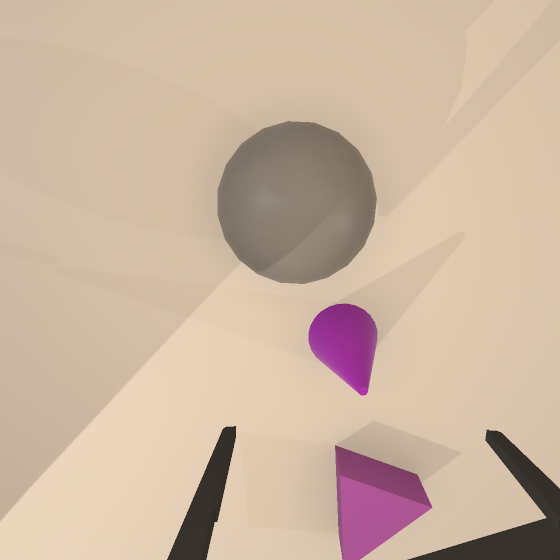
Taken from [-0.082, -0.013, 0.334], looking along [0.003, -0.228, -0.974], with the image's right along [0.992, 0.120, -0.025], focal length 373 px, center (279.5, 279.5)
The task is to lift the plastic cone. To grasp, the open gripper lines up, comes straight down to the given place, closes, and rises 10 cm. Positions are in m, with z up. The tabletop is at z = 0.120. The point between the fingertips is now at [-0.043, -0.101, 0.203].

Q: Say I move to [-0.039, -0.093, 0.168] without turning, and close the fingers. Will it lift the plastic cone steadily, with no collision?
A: Yes.

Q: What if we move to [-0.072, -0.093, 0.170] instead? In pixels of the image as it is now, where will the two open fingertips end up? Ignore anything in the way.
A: [185, 365] and [391, 368]
